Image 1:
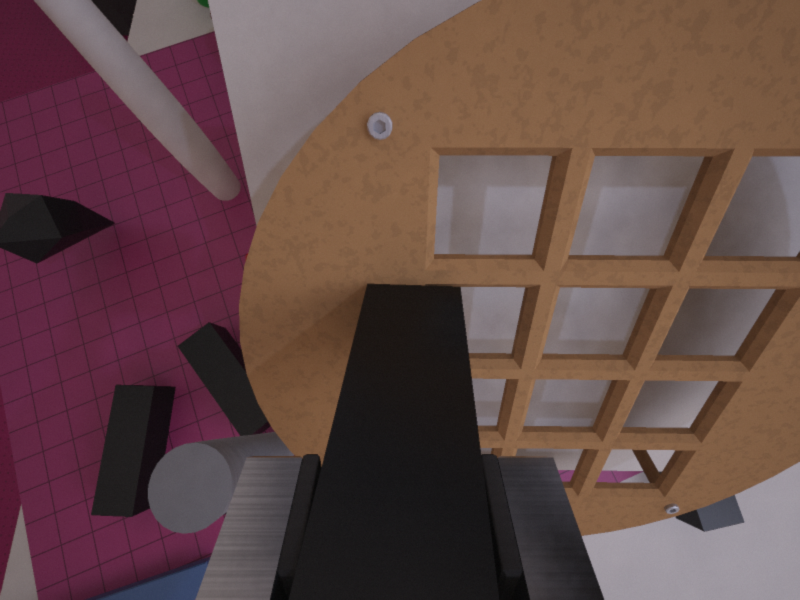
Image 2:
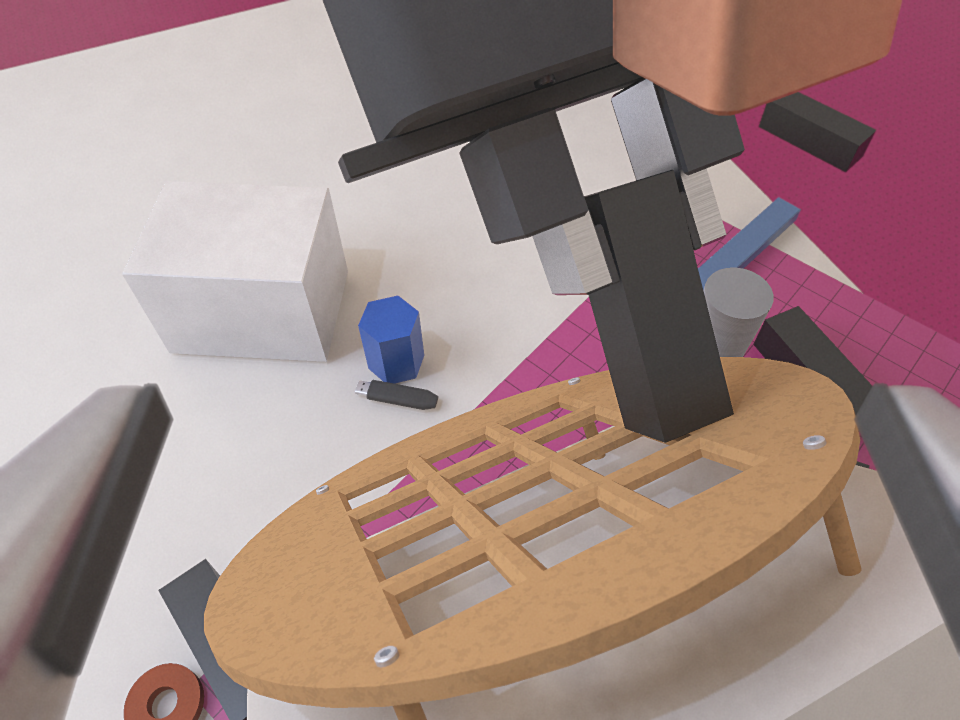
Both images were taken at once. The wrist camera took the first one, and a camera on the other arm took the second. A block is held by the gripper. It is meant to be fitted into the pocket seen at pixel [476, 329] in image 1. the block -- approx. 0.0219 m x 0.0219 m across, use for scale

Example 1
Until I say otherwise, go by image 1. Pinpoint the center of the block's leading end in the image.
(412, 321)
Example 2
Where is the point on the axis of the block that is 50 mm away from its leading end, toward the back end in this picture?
(401, 526)
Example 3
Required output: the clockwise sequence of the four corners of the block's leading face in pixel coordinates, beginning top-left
(367, 282), (460, 285), (453, 356), (371, 353)
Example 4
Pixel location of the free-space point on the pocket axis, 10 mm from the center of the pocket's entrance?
(482, 356)
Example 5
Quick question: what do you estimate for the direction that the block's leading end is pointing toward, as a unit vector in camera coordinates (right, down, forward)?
[0.06, -0.56, 0.83]
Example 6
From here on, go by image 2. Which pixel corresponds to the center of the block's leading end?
(677, 422)
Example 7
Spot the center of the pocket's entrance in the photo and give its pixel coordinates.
(623, 445)
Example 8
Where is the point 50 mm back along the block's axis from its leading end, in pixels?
(632, 249)
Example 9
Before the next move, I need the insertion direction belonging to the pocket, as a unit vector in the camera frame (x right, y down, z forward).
[0.33, 0.93, 0.18]
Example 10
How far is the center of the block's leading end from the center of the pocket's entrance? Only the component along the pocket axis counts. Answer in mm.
0.7 mm
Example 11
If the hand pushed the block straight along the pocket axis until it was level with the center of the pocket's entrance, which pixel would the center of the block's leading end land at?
(678, 424)
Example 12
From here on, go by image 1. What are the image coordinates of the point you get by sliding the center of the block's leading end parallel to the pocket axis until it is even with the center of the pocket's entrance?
(412, 320)
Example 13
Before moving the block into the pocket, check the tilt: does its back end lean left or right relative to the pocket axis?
Left
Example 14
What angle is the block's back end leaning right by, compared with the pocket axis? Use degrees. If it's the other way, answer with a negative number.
-3
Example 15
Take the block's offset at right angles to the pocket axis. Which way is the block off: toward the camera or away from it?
Toward the camera, 5.6 mm.
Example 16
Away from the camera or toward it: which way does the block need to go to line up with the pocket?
away
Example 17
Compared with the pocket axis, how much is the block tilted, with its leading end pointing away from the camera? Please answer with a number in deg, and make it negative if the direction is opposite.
1
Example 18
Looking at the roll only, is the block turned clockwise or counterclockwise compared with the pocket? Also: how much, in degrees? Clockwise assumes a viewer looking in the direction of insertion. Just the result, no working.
0°
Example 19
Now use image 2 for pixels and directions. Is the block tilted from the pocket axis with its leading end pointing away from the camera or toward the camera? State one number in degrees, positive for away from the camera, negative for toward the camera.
-1
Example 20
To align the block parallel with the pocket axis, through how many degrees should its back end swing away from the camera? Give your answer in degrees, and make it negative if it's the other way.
-1
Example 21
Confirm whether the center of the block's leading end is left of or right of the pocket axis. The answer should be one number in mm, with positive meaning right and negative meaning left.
16.0
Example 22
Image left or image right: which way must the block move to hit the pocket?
Image left
